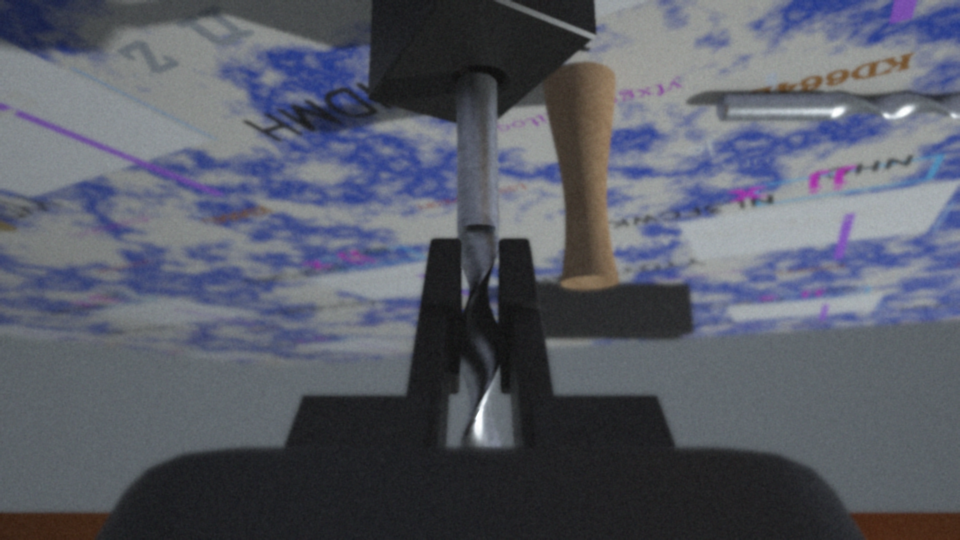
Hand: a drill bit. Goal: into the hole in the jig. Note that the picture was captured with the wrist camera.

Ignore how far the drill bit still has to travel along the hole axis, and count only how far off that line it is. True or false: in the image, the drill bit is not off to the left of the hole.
False
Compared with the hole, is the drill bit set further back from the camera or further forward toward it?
Further forward
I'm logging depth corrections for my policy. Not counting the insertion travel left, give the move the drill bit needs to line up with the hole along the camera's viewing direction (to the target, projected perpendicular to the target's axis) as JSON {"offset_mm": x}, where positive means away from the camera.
{"offset_mm": 0.8}
